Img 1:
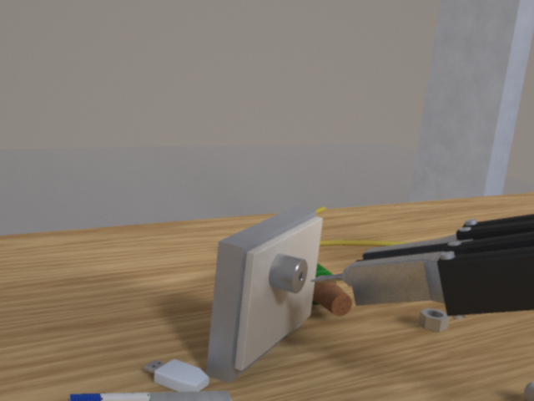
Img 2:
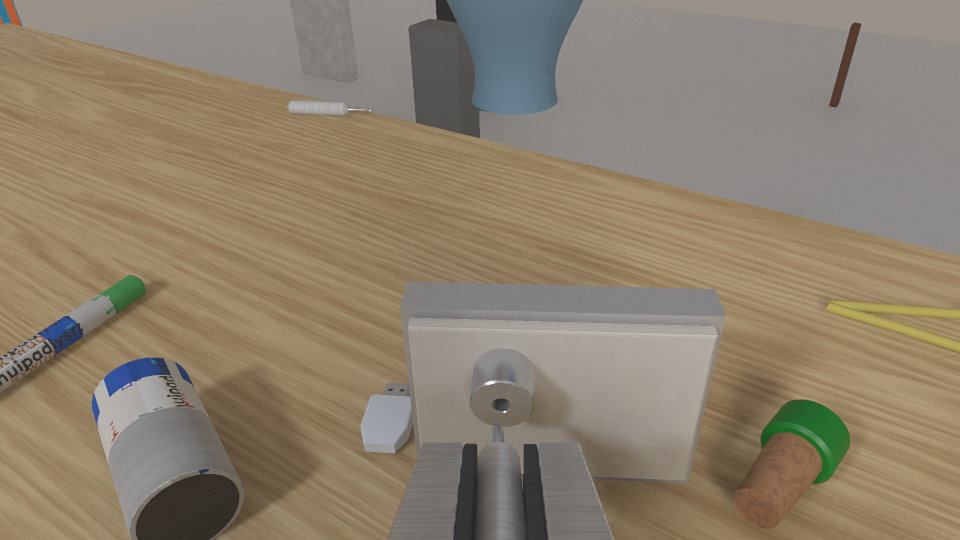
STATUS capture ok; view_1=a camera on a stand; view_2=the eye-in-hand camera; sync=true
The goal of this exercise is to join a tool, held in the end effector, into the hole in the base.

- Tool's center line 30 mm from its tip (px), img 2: (499, 503)
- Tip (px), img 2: (497, 422)
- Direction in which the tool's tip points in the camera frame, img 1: [-0.90, 0.15, 0.40]
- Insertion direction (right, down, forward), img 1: [-0.89, -0.21, 0.40]
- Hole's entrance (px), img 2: (501, 405)
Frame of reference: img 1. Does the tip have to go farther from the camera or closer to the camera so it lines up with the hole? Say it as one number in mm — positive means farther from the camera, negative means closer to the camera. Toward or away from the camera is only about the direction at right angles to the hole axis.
0
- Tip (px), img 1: (310, 280)
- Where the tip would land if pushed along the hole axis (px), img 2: (498, 407)
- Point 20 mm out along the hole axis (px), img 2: (496, 479)
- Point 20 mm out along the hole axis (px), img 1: (347, 288)
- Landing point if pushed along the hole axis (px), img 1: (300, 278)
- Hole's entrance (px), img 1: (300, 276)
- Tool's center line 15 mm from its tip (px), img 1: (345, 276)
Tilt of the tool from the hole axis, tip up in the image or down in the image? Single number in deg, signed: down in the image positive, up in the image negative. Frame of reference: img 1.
20
